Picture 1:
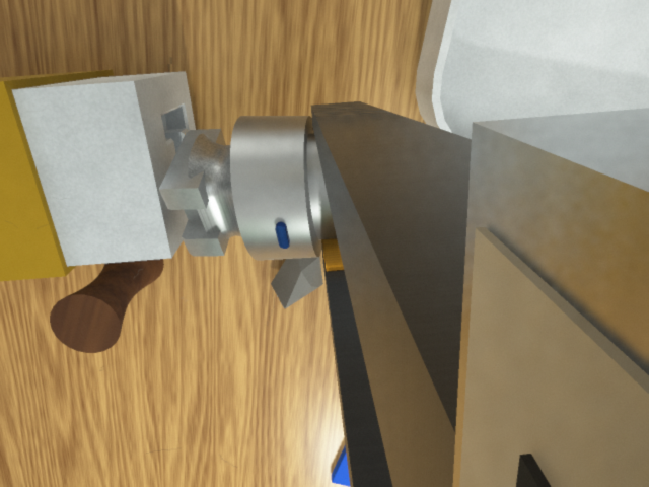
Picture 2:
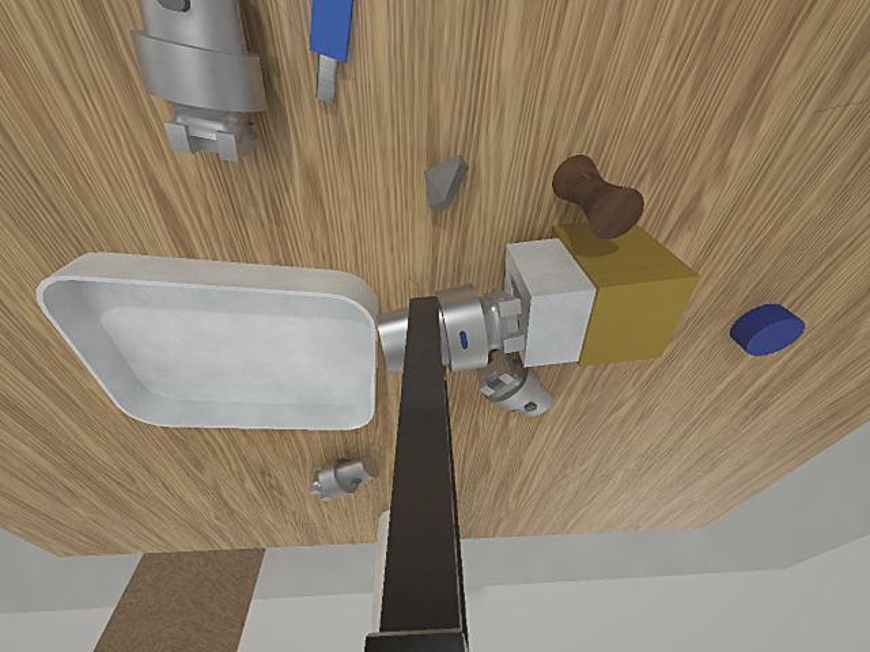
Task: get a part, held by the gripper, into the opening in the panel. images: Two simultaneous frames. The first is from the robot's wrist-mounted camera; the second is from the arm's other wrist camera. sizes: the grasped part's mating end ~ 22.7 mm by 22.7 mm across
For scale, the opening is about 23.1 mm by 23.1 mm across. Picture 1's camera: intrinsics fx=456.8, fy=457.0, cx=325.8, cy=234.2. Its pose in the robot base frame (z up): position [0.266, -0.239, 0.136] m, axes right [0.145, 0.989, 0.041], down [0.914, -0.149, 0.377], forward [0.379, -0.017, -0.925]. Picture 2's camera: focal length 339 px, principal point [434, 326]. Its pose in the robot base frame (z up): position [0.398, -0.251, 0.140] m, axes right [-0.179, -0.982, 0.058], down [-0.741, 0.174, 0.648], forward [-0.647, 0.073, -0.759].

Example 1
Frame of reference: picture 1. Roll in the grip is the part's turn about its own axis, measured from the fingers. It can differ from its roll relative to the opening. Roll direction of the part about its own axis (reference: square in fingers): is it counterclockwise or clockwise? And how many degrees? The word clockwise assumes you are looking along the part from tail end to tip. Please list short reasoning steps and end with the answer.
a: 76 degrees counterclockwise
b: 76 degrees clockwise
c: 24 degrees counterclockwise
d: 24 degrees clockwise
Across its tip, its midline runs from [173, 159] to [199, 223]
Square in the fingers, that would run from [179, 151] to [194, 232]
So it's rolled about 24° counterclockwise
=> c
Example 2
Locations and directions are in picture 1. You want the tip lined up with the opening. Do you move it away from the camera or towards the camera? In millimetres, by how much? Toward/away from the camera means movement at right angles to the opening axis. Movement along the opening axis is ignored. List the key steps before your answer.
Picture 1: tip at [187, 193], opening at [181, 151]
Picture 2: tip at [513, 317], opening at [513, 301]
Let g be the gap along the axis, d the offset away from picture 1's camera, and s the offset downward in picture 1
s ≈ 11.4 mm
In picture 1 it looks 0.0 mm out along the axis: 0.96 g + 0.27 d - 0.01 s = 0.0
In picture 2 it looks 7.4 mm across the axis (down is positive): -0.78 d - 0.63 s = 7.4
Solving: g = 5.4 mm, d = -18.7 mm
=> Away, 18.7 mm
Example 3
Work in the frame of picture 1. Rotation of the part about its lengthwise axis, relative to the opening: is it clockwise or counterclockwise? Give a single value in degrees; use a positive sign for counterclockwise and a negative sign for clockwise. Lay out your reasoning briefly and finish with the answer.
Across its tip, its midline runs from [173, 159] to [199, 223]
Matched to the opening, that would run from [179, 151] to [194, 232]
So it's rolled about 24° counterclockwise
=> 24
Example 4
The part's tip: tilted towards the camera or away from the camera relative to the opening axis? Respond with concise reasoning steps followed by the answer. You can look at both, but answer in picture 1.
If it were straight, the part would be seen about 74° from end-on
It's seen about 67° from end-on
Its tail end leans 74 - 67 = 7° towards the camera, so its tip points away from the camera
=> Away
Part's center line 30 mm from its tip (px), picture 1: [303, 190]
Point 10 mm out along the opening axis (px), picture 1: [216, 148]
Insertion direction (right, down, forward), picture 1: [-1.00, 0.08, -0.01]
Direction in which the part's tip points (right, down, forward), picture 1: [-0.99, 0.02, 0.11]
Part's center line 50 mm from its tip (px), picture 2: [405, 340]
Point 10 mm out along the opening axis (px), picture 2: [494, 303]
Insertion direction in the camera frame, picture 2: [0.99, -0.12, -0.02]
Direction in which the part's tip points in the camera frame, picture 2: [0.98, -0.20, 0.09]
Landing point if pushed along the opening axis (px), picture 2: [525, 316]
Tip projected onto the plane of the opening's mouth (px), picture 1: [166, 195]
